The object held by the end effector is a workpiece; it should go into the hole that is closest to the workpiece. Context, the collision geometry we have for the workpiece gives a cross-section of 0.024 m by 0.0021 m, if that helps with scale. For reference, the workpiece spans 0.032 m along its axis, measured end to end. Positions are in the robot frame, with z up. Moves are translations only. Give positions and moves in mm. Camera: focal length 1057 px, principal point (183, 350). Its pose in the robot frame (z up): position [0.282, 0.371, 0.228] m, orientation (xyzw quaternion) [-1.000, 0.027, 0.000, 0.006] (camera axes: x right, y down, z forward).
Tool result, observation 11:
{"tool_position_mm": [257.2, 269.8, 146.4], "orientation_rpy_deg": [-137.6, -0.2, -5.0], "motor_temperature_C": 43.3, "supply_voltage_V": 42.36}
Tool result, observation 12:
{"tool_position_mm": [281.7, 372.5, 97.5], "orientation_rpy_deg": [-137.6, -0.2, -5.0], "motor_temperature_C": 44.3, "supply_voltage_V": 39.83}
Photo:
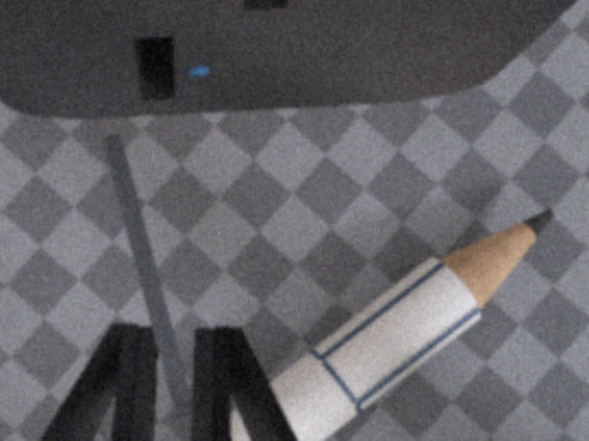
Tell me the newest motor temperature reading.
44.3 C

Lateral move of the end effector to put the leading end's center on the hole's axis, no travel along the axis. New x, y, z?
[287.0, 372.5, 104.0]

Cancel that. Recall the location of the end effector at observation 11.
[257.2, 269.8, 146.4]
